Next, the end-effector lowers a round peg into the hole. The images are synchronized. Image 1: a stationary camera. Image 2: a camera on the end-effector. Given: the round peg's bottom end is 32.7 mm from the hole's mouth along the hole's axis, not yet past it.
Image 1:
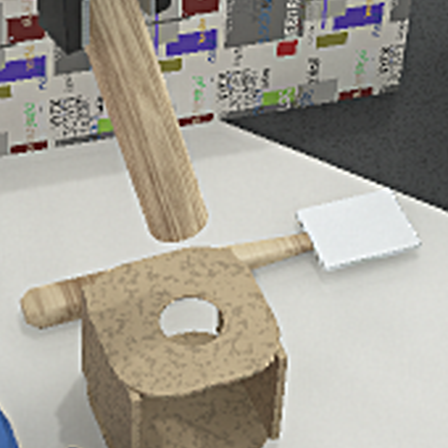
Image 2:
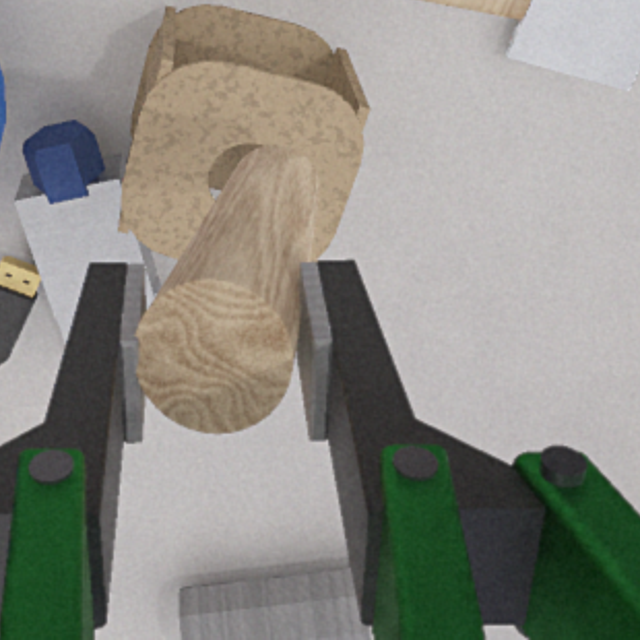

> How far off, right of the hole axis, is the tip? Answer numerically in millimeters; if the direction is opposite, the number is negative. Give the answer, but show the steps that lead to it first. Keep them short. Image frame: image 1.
Tip at [178, 221], hole at [191, 319]
Gap along the axis ≈ 32.7 mm
Pushed straight in, it lands at [175, 285]
Its miss has a component of 17.5 px left
Scale that way ≈ 2.94 px/mm
Offset = 17.5 / 2.94 = 6.0 mm
Final answer: -6.0
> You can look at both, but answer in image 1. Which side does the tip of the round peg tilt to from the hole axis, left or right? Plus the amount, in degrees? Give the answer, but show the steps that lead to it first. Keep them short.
Tip at [178, 221]
50 mm back along its center line: [138, 104]
If it were straight, that would be at [183, 115]
The difference has a component of 45.2 px left
At about 3.16 px/mm, that's 45.2 / 3.16 = 14.3 mm
Its back end leans asin(14.3 / 50) = 17° that way, so its tip points right
Final answer: right, 17 degrees
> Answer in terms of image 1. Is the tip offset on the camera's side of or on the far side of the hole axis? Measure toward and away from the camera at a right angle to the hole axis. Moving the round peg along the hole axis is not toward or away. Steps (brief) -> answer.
Image 1: tip at [178, 221], hole at [191, 319]
Image 2: tip at [275, 188], hole at [248, 181]
Let g be the gap along the axis, d the offset away from image 1's camera, and s the offset to the right in image 1
s ≈ -5.9 mm
In image 1 it looks 31.7 mm out along the axis: 0.63 g + 0.77 d + 0.01 s = 31.7
In image 2 it looks 2.2 mm out along the axis: 0.46 g - 0.63 d + 0.62 s = 2.2
Solving: g = 32.6 mm, d = 14.5 mm
Final answer: far side
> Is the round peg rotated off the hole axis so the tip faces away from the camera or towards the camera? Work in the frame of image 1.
towards
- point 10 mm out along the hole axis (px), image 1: [192, 300]
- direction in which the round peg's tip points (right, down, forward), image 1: [0.27, 0.80, 0.54]
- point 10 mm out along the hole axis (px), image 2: [250, 199]
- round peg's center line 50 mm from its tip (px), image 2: [254, 243]
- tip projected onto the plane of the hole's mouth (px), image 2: [265, 130]
